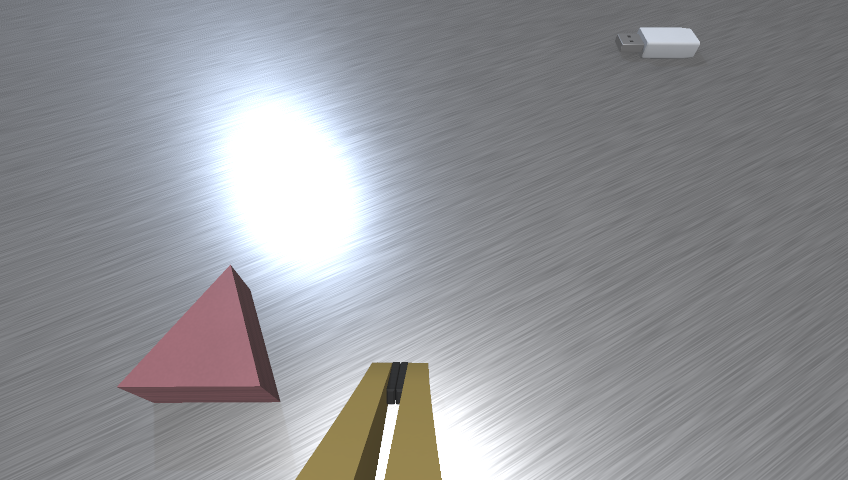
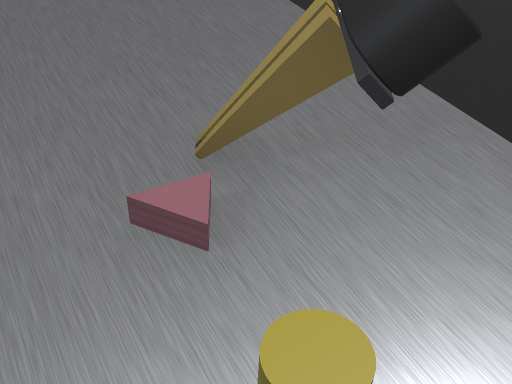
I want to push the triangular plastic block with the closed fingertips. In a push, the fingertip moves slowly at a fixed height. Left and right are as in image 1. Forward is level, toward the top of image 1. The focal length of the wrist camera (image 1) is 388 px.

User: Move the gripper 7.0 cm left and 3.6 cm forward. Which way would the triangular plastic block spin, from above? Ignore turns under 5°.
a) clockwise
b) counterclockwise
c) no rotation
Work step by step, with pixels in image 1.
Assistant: The push goes from (400, 368) to (206, 266).
In image 1, it goes mostly left.
The center of mass is at (217, 350). Projected to the push's height, it's at (222, 354).
The push's line passes above the center of mass.
Pushing left, above the center of mass, turns it counterclockwise.
Answer: b
